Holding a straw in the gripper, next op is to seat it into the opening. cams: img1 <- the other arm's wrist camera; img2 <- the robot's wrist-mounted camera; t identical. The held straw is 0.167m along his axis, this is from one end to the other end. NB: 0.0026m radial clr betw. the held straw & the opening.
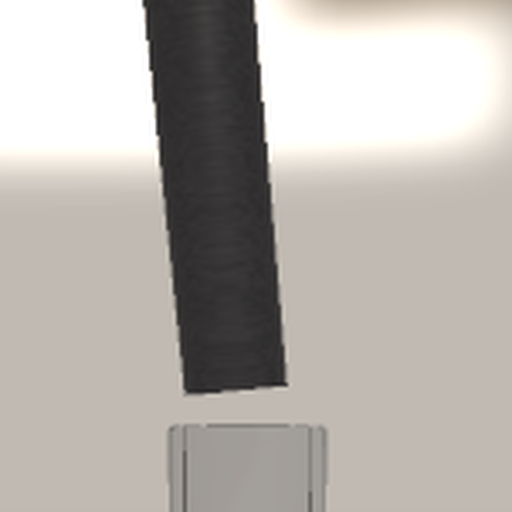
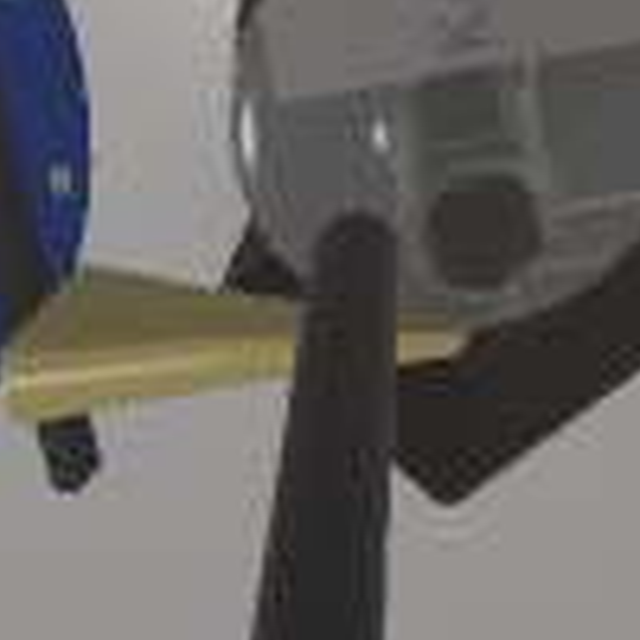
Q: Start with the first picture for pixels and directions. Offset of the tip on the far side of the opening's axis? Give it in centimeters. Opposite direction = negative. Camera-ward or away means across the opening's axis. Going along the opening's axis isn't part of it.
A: -1.60
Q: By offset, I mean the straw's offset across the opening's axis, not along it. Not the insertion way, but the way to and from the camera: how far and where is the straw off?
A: 16.0 mm too close to the camera
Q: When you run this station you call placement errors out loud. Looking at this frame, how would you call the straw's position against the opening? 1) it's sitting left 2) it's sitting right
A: 1
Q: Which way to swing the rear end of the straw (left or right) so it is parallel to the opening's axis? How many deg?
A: Right, 6°
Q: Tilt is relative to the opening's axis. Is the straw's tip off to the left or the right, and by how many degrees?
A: The right, 6°
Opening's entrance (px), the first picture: [247, 425]
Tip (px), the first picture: [236, 390]
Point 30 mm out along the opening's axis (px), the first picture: [247, 171]
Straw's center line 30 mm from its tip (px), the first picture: [206, 81]
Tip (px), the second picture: [355, 255]
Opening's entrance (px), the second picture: [484, 233]
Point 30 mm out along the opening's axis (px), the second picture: [509, 355]
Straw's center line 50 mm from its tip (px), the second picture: [336, 446]
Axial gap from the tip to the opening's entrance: 0.34 cm
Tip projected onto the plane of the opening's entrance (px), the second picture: [354, 242]
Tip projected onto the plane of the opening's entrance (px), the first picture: [236, 423]
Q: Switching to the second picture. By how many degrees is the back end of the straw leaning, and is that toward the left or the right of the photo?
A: 3°, toward the left.
